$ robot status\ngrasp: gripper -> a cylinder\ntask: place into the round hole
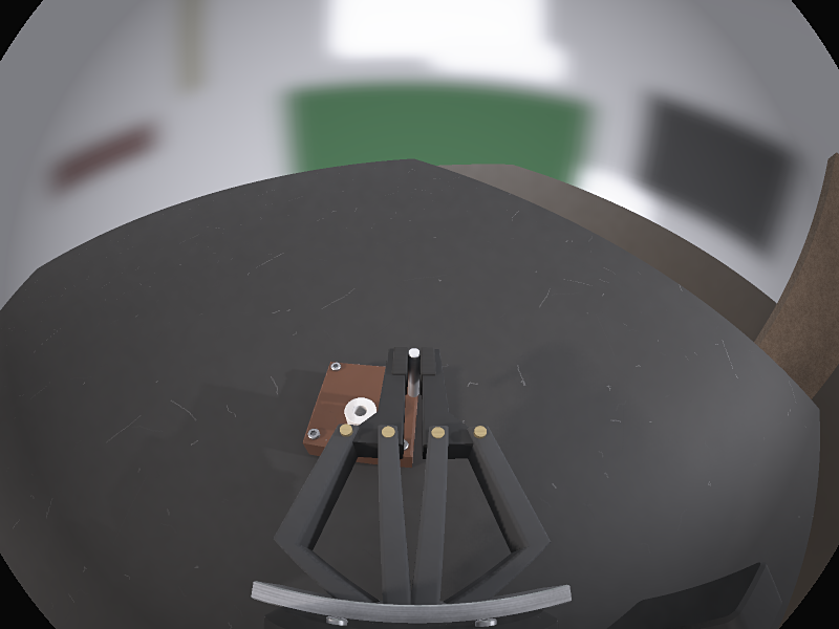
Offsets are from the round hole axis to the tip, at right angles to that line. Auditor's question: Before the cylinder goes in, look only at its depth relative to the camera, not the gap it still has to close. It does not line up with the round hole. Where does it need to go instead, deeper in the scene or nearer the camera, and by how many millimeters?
Nearer the camera, 6.4 mm
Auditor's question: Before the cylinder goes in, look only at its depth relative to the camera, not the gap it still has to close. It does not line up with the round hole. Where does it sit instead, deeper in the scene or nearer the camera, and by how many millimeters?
Deeper in the scene, 6.4 mm
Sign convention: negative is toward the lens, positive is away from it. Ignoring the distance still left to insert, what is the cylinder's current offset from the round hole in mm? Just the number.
6.4
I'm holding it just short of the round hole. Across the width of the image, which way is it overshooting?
To the right.
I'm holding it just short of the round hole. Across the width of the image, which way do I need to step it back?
To the left.
